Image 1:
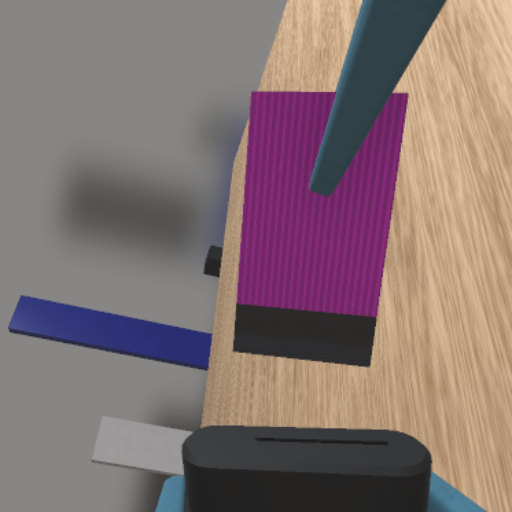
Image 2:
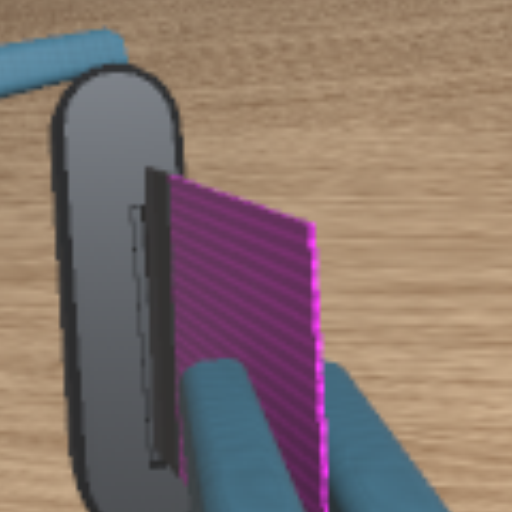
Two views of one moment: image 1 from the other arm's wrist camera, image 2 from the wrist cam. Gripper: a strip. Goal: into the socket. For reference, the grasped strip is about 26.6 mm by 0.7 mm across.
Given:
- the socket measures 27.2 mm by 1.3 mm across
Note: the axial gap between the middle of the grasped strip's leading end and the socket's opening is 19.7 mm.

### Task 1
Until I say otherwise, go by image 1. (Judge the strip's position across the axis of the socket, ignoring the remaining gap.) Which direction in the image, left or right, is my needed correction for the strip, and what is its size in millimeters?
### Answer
Right, 4 mm
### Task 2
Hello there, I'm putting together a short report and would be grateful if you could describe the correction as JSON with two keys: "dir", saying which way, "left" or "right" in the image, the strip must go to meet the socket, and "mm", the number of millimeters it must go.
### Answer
{"dir": "right", "mm": 4}
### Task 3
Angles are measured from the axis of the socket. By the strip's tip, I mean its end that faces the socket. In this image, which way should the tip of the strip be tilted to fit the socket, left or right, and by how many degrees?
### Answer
Right, 6 degrees
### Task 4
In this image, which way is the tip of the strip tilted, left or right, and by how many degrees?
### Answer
Left, 6 degrees
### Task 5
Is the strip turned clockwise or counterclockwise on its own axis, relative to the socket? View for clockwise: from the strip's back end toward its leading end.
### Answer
clockwise
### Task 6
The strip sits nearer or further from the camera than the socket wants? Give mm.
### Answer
Nearer, 1 mm.
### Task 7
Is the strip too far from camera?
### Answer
No
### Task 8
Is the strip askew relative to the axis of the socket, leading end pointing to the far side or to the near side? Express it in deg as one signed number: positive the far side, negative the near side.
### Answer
-7
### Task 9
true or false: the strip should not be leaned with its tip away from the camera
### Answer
false
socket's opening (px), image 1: (321, 440)
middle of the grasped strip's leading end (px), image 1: (299, 358)
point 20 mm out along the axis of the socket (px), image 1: (320, 354)
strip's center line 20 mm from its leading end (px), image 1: (310, 258)
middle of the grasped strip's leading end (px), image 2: (152, 305)
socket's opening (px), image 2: (148, 334)
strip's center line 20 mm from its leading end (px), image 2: (205, 346)
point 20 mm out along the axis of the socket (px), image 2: (169, 350)
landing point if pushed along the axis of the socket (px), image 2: (133, 295)
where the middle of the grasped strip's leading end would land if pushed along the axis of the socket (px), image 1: (301, 443)
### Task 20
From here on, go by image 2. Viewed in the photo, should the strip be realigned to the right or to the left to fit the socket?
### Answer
Right
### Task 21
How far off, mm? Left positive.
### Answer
1 mm
